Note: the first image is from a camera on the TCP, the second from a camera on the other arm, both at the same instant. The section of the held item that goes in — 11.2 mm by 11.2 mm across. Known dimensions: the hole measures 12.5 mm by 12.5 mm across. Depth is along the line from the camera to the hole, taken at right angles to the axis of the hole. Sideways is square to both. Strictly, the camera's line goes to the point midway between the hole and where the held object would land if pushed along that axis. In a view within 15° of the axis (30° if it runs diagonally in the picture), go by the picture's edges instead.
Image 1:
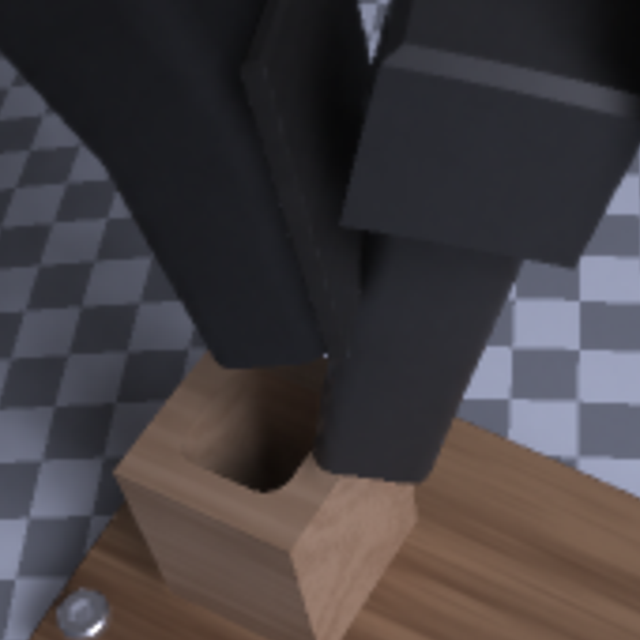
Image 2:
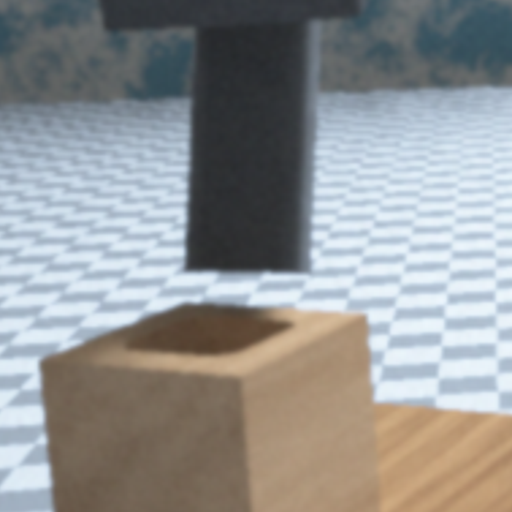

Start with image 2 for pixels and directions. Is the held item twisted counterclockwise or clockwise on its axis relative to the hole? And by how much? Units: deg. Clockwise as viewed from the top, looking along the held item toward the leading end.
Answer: counterclockwise, 25°
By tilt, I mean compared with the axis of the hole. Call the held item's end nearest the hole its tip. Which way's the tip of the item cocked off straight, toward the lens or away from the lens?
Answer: Toward
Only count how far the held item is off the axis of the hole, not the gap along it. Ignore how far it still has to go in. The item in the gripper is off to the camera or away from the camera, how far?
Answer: Away from the camera, 11.6 mm.
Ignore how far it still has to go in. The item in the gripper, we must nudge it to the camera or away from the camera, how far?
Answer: To the camera, 11.6 mm.
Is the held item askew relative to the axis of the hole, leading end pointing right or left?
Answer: left
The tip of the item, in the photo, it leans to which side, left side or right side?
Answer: left
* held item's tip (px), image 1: (376, 427)
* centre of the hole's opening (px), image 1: (257, 428)
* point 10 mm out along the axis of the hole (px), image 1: (240, 365)
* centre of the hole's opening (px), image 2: (210, 335)
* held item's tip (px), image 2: (249, 273)
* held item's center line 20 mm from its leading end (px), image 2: (257, 75)
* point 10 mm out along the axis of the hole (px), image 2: (202, 229)
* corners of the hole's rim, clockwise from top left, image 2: (108, 349), (194, 314), (306, 321), (228, 358)
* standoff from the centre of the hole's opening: 2.9 mm
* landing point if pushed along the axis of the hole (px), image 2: (251, 301)
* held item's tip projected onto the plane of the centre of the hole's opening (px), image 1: (379, 444)
